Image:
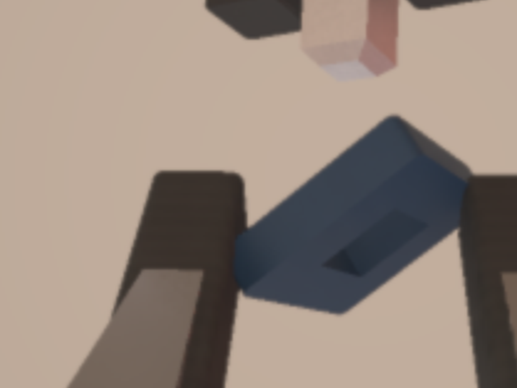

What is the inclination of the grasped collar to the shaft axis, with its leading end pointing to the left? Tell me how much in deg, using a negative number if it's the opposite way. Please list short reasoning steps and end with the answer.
Leading end at (352, 205)
10 mm back along its center line: (393, 270)
If it were straight, that would be at (348, 285)
The difference has a component of 43.4 px to the right
At about 8.33 px/mm, that's 43.4 / 8.33 = 5.2 mm
Its rear end leans asin(5.2 / 10) = 31° that way, so its leading end points to the left
So: 31
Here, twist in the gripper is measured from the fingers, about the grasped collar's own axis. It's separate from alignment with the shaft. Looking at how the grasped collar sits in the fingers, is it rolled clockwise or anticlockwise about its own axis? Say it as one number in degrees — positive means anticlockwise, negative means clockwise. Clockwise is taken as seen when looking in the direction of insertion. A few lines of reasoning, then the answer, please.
Across its leading end, its midline runs from (274, 267) to (435, 140)
Square in the fingers, that would run from (257, 252) to (442, 162)
So it's rolled about 30° anticlockwise
So: 30
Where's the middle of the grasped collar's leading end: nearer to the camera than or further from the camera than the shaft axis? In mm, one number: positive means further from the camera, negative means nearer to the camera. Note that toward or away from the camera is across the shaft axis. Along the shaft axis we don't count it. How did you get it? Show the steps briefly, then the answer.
Leading end at (352, 205), shaft at (348, 71)
Gap along the axis ≈ 16.7 mm
Pushed straight on, it lands at (359, 81)
Its miss has a component of 8.9 px further from the camera
Scale that way ≈ 3.07 px/mm
Offset = 8.9 / 3.07 = 2.9 mm
So: 2.9
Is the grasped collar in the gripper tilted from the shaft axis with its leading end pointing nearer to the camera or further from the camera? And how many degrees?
14° further
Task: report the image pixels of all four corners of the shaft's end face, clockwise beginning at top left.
(319, 66), (358, 60), (376, 76), (338, 82)
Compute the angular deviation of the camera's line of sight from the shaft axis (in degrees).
67
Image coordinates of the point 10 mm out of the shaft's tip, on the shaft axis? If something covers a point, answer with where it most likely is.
(343, 146)
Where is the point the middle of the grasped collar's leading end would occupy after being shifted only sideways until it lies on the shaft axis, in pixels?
(341, 199)
